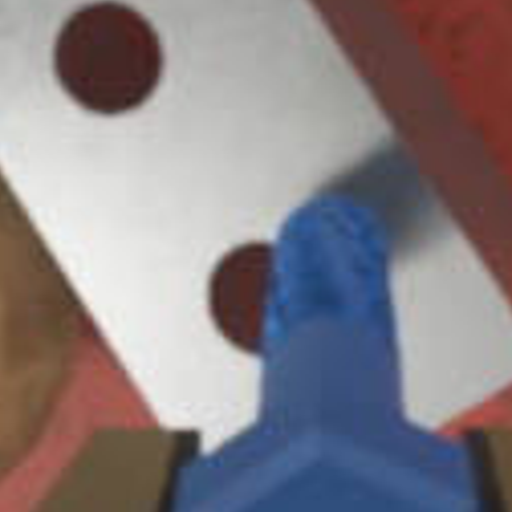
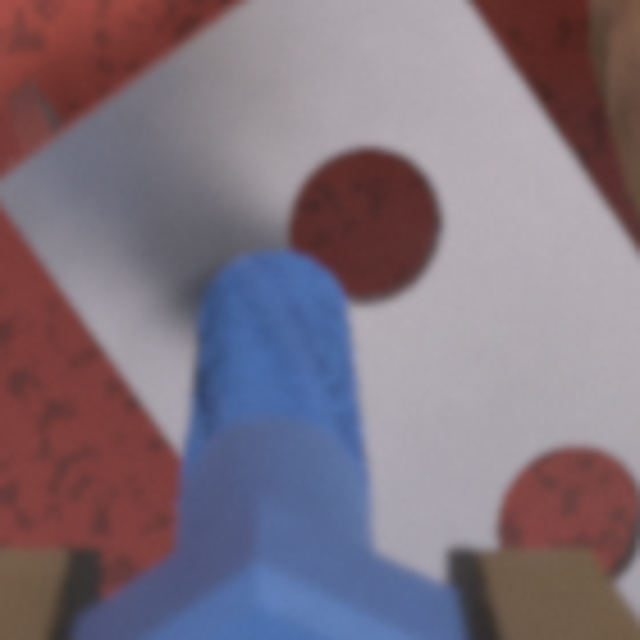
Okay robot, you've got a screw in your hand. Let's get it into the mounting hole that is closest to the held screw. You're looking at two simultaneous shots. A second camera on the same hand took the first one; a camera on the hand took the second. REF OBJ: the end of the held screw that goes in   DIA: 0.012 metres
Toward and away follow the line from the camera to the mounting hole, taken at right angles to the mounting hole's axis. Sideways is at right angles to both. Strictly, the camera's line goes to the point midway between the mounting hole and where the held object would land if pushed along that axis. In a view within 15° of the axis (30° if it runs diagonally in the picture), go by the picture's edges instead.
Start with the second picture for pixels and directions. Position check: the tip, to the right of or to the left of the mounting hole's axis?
Left
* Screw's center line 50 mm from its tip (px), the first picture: [331, 470]
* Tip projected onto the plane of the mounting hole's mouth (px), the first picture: [335, 242]
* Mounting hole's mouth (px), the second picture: [365, 226]
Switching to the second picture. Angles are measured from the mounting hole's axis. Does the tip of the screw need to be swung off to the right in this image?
No.
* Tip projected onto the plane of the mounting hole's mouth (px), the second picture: [268, 313]
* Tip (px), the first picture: [331, 250]
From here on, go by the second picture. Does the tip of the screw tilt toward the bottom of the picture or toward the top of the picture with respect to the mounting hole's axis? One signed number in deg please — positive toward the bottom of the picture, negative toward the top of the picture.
-0.3
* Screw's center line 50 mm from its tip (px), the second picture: [274, 620]
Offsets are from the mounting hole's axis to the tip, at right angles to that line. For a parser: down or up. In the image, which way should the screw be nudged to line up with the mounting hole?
up
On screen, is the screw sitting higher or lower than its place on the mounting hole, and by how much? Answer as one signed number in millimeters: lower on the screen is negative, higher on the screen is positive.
-6.5 mm
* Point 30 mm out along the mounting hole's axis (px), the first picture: [185, 419]
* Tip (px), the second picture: [274, 323]
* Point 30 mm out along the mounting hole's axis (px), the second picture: [468, 347]
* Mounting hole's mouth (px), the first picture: [262, 299]
